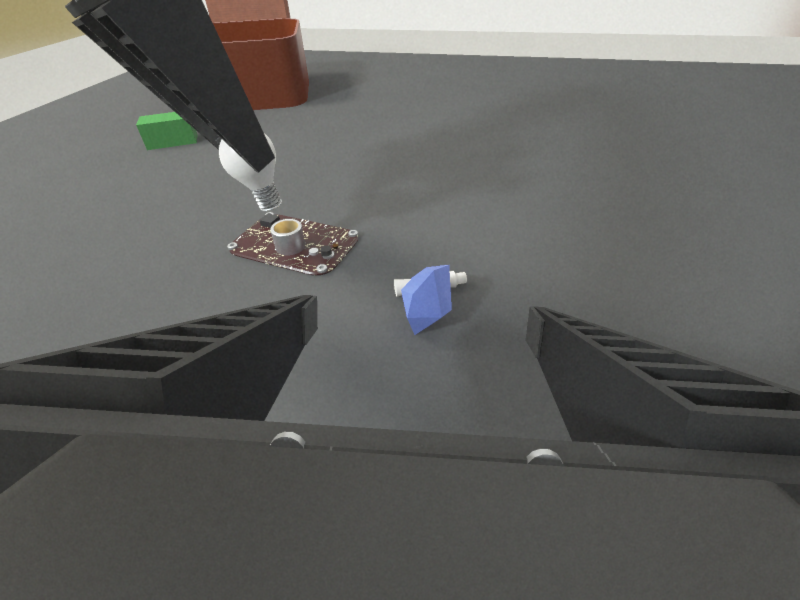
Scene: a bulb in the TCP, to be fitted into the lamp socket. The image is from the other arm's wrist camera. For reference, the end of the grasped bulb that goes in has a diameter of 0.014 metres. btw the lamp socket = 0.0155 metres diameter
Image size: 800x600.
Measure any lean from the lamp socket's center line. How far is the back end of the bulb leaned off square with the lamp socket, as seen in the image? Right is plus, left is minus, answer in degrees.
-10°
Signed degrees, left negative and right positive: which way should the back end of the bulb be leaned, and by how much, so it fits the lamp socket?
+10°
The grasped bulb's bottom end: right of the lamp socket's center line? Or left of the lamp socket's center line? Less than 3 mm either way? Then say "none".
left
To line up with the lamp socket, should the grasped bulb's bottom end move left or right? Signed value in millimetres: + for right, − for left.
+5.2
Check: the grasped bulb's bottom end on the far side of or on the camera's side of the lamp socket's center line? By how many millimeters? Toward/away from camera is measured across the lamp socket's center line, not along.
2.5 mm to the camera's side
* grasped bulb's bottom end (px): [271, 205]
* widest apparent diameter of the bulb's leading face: 23 px
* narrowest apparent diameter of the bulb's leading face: 9 px
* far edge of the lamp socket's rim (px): [284, 220]
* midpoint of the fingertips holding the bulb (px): [252, 159]
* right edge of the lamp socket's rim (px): [298, 224]
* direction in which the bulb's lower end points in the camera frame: [0.23, 0.75, 0.62]
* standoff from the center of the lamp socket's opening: 17.4 mm
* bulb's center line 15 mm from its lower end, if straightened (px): [265, 182]
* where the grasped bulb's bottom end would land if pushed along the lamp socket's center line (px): [278, 230]
